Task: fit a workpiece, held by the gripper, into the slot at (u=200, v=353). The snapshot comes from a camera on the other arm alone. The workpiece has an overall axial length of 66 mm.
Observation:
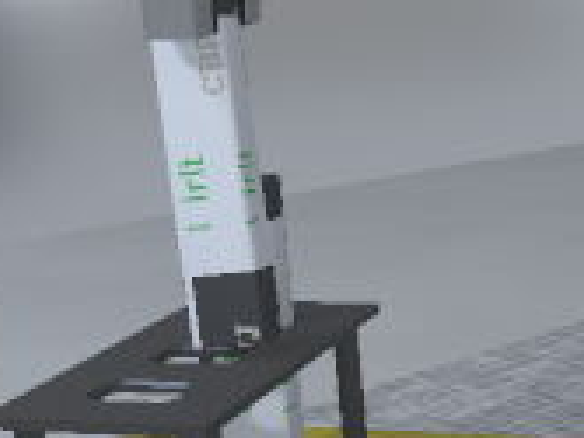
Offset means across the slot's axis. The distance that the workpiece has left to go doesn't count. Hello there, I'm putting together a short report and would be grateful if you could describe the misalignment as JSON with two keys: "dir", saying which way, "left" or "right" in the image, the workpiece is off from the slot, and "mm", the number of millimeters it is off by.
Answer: {"dir": "right", "mm": 7}
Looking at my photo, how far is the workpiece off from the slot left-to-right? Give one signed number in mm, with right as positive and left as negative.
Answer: +7 mm
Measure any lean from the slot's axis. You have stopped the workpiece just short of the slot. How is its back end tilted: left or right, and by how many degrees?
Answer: Left, 2°
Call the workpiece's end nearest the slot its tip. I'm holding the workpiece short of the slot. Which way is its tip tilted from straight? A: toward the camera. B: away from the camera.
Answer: A
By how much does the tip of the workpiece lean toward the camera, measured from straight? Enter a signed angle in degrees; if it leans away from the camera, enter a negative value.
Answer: 6°
